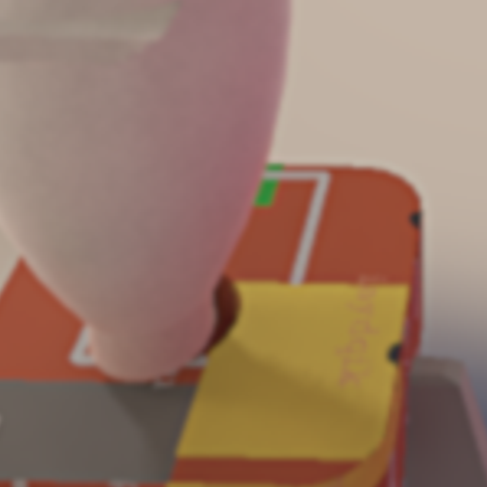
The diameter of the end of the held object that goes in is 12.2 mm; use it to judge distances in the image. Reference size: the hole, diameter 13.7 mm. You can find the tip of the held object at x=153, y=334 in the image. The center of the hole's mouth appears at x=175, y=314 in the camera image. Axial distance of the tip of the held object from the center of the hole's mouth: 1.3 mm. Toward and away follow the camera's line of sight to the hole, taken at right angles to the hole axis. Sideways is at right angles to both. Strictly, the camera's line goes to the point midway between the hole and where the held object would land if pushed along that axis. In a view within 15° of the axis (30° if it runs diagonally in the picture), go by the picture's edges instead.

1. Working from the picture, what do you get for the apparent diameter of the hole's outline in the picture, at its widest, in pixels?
139 px
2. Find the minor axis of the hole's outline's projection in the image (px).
94 px
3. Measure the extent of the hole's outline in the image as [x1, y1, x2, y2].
[107, 266, 241, 367]
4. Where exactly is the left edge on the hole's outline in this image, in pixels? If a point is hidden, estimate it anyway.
x=107, y=331
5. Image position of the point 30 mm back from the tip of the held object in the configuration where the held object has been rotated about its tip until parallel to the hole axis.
x=127, y=86
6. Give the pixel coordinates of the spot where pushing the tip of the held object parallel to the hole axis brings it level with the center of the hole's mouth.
x=154, y=344
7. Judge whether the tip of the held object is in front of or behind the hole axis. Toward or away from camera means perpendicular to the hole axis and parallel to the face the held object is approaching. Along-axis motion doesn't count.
in front
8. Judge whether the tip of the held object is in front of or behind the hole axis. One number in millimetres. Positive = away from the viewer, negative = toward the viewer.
-3.2
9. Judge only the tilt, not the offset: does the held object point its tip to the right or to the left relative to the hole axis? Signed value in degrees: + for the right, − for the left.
0
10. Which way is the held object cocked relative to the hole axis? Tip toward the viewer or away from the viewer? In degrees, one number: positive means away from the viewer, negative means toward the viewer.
-1
